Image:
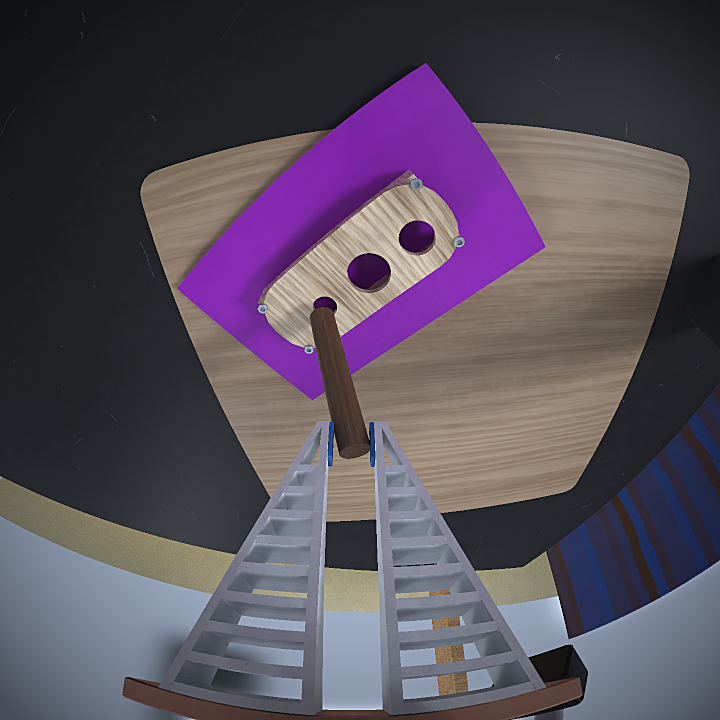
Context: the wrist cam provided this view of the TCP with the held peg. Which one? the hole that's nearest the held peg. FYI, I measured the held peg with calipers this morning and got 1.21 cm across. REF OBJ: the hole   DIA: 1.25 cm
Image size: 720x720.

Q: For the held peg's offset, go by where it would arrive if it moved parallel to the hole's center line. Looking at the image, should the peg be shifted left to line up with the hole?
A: No
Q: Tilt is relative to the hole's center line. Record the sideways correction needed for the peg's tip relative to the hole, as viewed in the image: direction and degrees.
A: Right, 15°
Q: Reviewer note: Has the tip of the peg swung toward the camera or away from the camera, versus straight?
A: The tip has swung 10° toward the camera.
